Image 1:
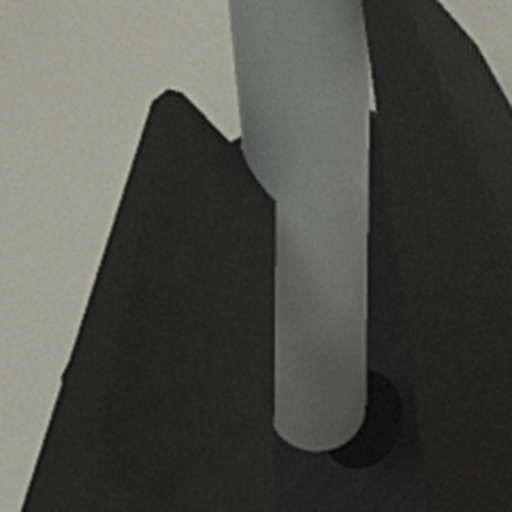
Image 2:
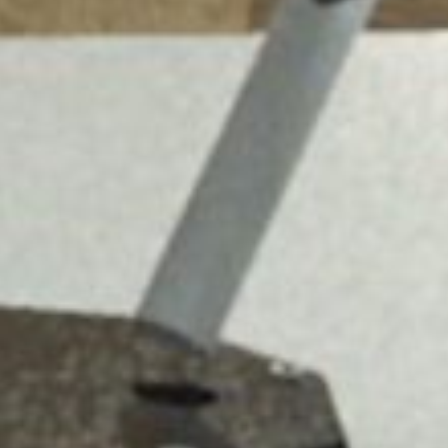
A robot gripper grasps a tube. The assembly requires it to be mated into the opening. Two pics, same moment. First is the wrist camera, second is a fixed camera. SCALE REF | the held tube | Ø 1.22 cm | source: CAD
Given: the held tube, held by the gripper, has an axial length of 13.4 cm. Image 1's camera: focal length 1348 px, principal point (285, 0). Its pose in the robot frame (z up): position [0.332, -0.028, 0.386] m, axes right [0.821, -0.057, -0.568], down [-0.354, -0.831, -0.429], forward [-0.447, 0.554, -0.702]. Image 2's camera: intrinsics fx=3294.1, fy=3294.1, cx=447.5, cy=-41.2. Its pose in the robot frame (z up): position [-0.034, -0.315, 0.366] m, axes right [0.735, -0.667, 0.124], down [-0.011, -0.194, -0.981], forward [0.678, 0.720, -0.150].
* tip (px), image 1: (316, 404)
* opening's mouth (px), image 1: (360, 418)
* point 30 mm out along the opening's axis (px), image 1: (220, 362)
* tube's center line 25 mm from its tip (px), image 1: (312, 300)
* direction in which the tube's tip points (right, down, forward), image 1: [0.04, 0.69, 0.73]
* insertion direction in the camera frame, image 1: [0.57, 0.43, 0.70]
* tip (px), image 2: (170, 339)
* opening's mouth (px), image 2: (175, 393)
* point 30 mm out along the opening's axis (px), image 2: (200, 180)
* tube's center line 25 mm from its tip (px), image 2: (244, 178)
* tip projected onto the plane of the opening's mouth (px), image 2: (163, 393)
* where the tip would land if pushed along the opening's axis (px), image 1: (349, 417)
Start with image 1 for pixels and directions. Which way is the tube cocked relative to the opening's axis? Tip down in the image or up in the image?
down
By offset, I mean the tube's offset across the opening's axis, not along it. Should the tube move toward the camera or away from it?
toward
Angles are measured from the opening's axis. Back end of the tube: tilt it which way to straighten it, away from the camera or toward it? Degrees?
Away from the camera, 25°
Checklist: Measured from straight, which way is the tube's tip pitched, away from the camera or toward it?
The tip is pitched 25° away from the camera.
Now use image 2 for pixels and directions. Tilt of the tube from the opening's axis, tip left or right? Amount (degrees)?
18° left
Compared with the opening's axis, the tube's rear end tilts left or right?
right
